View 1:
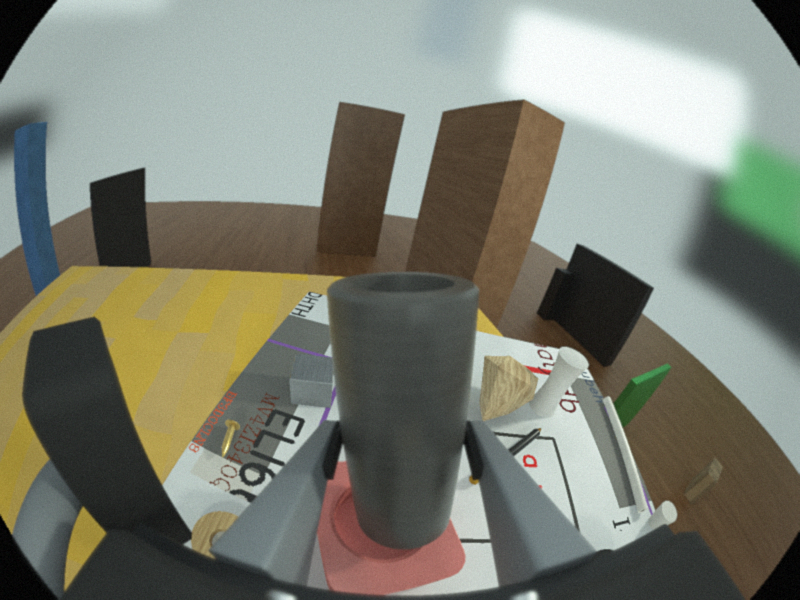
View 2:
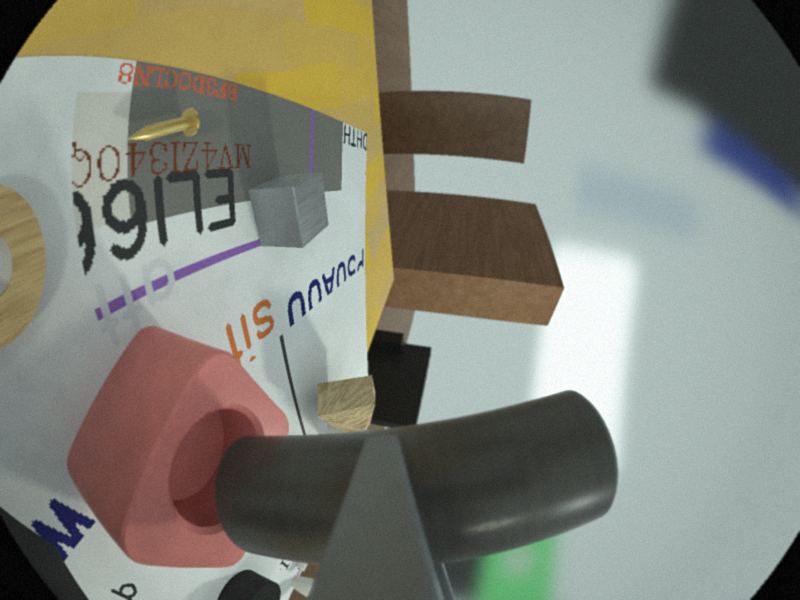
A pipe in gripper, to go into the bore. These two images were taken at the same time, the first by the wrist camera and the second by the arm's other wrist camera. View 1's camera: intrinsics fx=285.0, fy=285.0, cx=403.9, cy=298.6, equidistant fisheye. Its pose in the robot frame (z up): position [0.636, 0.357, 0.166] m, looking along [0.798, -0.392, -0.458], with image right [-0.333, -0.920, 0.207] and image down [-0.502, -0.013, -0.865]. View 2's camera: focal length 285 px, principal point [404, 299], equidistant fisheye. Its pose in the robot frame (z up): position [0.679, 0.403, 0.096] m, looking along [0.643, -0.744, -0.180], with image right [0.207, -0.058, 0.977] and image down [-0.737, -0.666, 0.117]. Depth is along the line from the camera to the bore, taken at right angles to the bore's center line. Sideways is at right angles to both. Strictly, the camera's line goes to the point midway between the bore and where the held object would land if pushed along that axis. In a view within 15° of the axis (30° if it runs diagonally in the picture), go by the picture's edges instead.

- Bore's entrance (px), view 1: [381, 516]
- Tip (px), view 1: [403, 511]
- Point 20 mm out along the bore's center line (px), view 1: [389, 501]
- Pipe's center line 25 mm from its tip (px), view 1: [403, 474]
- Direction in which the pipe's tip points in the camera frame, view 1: [0.00, 0.97, 0.23]
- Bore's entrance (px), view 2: [225, 473]
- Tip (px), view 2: [257, 495]
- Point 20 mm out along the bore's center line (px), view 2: [279, 500]
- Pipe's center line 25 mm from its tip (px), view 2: [332, 500]
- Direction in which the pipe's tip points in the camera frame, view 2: [-0.98, 0.18, 0.05]
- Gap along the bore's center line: 9 mm
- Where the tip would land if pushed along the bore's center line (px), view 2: [235, 483]
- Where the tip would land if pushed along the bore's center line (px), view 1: [399, 517]
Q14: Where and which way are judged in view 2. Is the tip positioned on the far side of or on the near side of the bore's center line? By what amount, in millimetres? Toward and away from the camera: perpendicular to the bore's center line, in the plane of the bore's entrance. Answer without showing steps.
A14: 7 mm to the far side
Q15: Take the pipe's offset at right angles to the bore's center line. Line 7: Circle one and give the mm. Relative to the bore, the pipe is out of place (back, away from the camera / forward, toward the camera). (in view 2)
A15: Back, away from the camera, 7 mm
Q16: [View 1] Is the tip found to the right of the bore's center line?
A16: Yes
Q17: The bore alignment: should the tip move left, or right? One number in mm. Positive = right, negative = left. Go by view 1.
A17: -7
